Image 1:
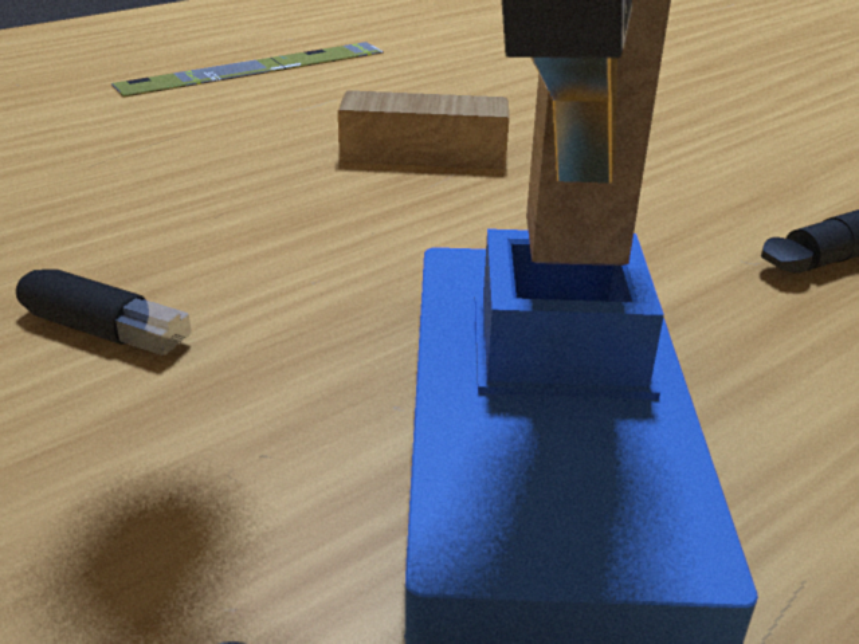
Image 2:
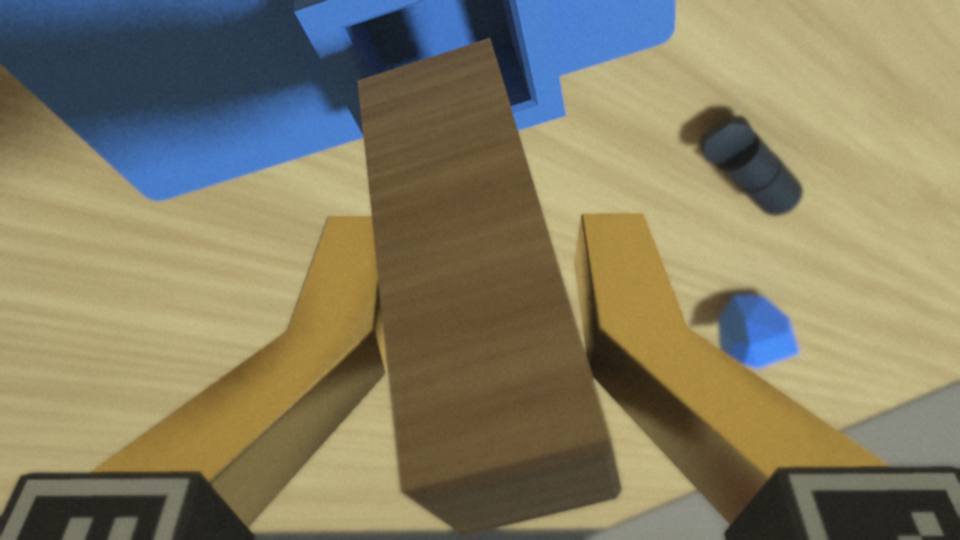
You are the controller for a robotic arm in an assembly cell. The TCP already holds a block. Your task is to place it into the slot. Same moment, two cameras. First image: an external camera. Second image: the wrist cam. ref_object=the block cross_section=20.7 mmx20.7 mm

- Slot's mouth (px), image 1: (569, 268)
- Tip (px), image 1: (575, 243)
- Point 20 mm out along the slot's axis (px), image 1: (579, 189)
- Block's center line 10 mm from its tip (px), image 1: (579, 203)
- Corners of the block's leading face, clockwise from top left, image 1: (530, 222), (611, 225), (623, 265), (536, 263)
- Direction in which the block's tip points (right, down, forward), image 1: [-0.02, 0.83, 0.55]
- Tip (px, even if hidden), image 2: (441, 106)
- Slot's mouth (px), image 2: (447, 70)
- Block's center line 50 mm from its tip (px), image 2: (501, 386)
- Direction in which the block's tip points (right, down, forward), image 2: [-0.17, -0.81, 0.56]
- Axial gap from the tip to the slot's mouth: 7.9 mm
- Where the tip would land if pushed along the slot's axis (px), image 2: (435, 75)
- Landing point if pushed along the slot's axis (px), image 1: (571, 273)
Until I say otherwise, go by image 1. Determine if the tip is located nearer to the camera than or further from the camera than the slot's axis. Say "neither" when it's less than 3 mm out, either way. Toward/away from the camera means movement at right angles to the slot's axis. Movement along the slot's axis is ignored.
neither
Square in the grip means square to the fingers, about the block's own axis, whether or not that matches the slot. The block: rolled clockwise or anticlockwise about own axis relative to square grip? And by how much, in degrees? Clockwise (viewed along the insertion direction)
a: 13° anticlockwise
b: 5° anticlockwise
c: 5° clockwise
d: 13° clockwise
a
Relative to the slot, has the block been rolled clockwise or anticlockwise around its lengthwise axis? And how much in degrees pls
0°
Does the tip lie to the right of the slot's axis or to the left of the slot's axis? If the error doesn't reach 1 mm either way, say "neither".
neither
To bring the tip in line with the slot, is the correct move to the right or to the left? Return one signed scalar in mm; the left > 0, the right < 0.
0.6
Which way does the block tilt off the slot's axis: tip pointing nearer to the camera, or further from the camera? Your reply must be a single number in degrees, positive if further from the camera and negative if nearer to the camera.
0
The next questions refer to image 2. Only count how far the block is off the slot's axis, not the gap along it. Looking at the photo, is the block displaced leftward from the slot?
Yes
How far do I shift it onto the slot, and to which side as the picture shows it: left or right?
2.1 mm to the right
